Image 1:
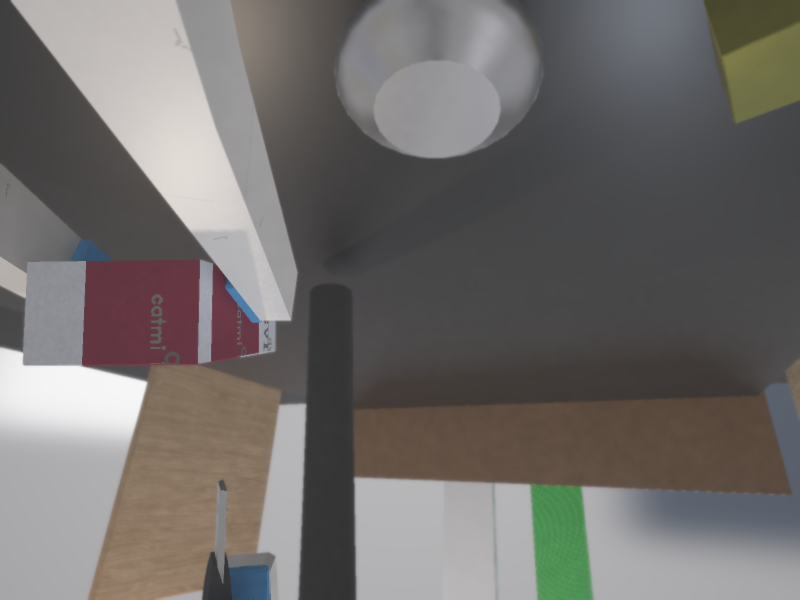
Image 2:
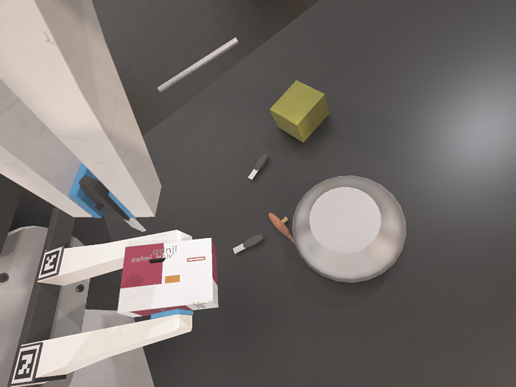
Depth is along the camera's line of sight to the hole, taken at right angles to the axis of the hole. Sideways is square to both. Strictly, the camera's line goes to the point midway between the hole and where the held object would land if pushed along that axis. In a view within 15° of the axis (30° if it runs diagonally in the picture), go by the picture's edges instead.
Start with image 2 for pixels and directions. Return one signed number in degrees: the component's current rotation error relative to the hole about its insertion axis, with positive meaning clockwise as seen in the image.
29
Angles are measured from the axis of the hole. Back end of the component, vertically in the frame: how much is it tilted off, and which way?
2°, down
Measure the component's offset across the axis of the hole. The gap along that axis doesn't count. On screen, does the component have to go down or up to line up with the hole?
Down
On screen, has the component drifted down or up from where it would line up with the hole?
Up
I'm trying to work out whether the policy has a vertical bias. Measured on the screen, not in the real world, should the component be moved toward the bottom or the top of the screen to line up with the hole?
Bottom
